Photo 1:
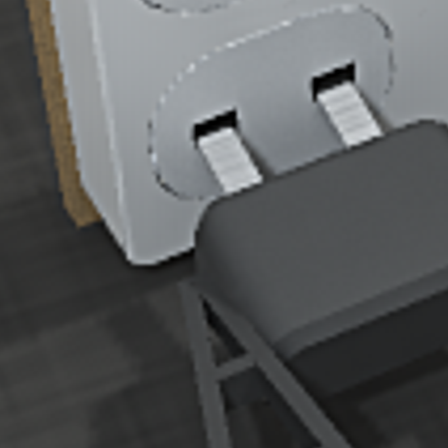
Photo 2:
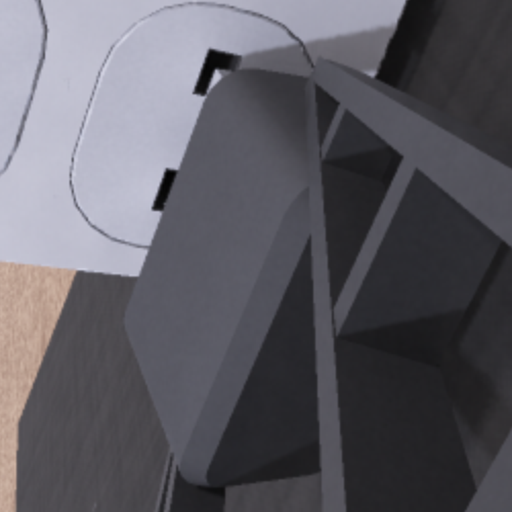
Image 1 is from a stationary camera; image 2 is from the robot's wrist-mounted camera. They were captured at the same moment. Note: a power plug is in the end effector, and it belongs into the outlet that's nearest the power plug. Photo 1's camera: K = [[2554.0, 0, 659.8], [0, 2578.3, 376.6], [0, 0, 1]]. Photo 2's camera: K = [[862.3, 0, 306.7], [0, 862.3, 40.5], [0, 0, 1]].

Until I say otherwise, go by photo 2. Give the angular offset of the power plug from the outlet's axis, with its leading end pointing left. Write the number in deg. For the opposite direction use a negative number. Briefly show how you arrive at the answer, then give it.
Leading end at (197, 145)
30 mm back along its center line: (271, 263)
If it were straight, that would be at (240, 257)
The difference has a component of 26.0 px right
At about 7.6 px/mm, that's 26.0 / 7.6 = 3.4 mm
Its tail end leans asin(3.4 / 30) = 7° that way, so its leading end points left
So: +7
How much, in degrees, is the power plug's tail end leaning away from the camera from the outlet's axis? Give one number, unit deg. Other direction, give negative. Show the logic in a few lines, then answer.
If it were straight, the power plug would be seen about 32° from end-on
It's seen about 39° from end-on
Its tail end leans 39 - 32 = 7° farther from the camera, so its leading end points closer to the camera
So: +7
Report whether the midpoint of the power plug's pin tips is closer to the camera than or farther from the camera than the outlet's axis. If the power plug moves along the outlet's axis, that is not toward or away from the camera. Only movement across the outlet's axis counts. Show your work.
Photo 2: leading end at (197, 145), outlet at (196, 134)
Photo 1: leading end at (273, 115), outlet at (274, 105)
Let g be the gap along the axis, d the offset away from photo 2's camera, and s the offset to the right in photo 2
s ≈ -0.5 mm
In photo 2 it looks 1.7 mm out along the axis: 0.51 g + 0.86 d = 1.7
In photo 1 it looks 1.2 mm out along the axis: 0.78 g + 0.18 d + 0.6 s = 1.2
Solving: g = 1.7 mm, d = 1.0 mm
So: Farther
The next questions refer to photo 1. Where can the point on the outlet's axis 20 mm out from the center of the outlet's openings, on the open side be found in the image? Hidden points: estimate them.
(330, 185)
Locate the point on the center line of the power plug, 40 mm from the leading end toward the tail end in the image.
(382, 303)
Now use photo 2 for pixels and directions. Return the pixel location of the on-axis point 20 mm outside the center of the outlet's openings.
(222, 201)
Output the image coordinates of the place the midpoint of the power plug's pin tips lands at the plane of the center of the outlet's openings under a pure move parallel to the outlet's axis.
(195, 140)
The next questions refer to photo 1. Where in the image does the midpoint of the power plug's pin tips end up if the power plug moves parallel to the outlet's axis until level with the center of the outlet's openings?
(268, 108)
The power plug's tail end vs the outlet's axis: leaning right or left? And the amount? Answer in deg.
Left, 4°
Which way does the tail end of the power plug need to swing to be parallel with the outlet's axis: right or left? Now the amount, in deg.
Right, 4°
